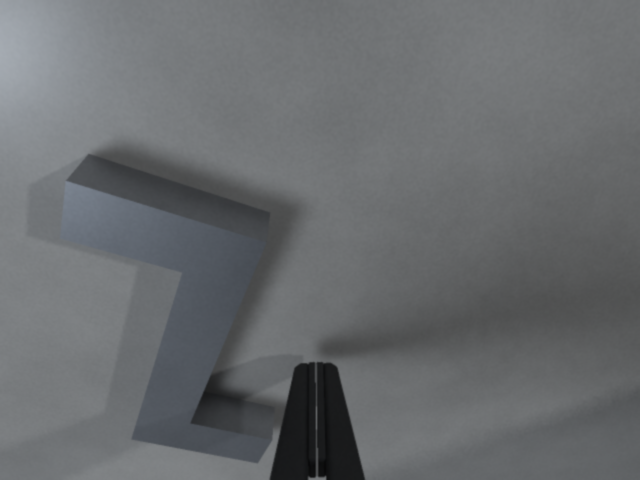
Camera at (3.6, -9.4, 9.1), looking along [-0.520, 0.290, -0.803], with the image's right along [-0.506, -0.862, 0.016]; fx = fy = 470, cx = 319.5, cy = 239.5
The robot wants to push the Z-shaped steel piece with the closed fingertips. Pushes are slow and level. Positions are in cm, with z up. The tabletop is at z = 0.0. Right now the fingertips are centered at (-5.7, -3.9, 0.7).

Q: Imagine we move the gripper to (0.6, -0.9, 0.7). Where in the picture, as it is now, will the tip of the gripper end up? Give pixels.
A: (61, 264)

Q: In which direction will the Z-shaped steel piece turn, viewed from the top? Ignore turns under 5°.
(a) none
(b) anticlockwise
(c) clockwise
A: b
